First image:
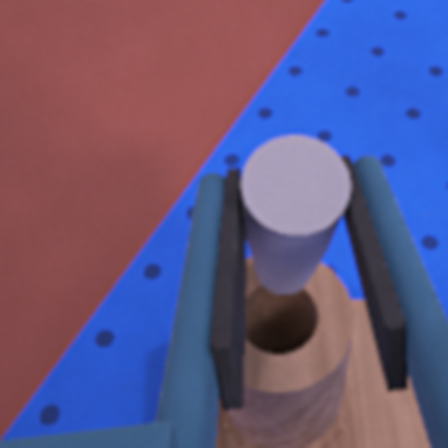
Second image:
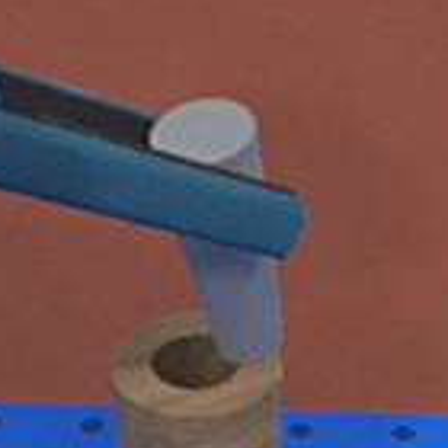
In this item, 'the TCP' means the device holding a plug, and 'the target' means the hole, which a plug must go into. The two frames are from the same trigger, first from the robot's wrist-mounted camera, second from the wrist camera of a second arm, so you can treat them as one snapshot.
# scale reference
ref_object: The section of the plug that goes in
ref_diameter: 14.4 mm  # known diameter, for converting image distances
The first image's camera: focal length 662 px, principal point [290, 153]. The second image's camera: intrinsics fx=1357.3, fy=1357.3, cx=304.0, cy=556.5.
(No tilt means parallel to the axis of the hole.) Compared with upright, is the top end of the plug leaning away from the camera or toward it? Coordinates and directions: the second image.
toward

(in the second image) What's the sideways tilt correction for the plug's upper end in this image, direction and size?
Right, 9°

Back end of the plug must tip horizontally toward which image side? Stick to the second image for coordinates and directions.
Right

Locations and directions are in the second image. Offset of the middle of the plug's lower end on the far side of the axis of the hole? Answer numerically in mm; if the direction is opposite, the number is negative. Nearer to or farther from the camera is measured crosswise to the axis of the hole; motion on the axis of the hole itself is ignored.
+2.9

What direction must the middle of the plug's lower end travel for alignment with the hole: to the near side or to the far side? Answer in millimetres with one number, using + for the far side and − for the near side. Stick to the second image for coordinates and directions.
-2.9

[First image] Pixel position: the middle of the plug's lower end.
[284, 266]

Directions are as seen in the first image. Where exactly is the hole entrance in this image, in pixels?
[279, 316]

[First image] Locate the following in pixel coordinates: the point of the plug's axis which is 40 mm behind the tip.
[295, 188]

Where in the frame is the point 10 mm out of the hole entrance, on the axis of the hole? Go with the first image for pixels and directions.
[277, 294]

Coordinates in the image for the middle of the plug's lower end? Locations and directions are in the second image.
[249, 339]

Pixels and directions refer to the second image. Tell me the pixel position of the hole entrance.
[195, 361]

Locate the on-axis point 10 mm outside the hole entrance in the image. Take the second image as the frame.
[193, 312]

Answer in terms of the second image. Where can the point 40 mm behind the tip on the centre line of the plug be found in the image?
[204, 142]

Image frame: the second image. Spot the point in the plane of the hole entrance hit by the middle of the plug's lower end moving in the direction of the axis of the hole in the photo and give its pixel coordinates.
[249, 350]

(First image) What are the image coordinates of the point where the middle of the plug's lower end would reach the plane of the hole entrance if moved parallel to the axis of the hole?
[284, 271]

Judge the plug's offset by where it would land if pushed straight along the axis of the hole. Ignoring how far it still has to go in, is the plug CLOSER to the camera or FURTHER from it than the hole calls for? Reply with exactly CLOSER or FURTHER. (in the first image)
FURTHER

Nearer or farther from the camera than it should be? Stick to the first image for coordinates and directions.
farther

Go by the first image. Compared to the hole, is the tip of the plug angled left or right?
Left.

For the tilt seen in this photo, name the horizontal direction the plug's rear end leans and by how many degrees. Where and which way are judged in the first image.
Right, 3°

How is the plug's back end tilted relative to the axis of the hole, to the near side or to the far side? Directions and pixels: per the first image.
Near side
